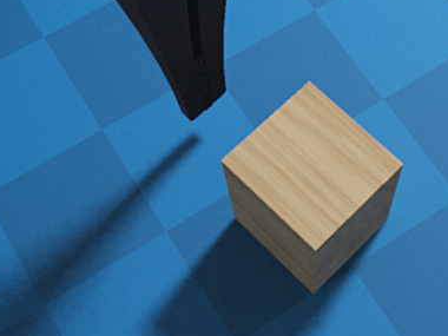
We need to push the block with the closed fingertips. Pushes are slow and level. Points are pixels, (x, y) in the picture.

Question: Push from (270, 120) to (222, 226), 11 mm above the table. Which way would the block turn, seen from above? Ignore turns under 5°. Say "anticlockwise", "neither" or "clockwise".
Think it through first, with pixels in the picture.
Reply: In the picture, it goes mostly down.
The center of mass is at (311, 193). Projected to the push's height, it's at (311, 206).
The push's line passes left of the center of mass.
Pushing down, left of the center of mass, turns it counterclockwise.
Answer: anticlockwise
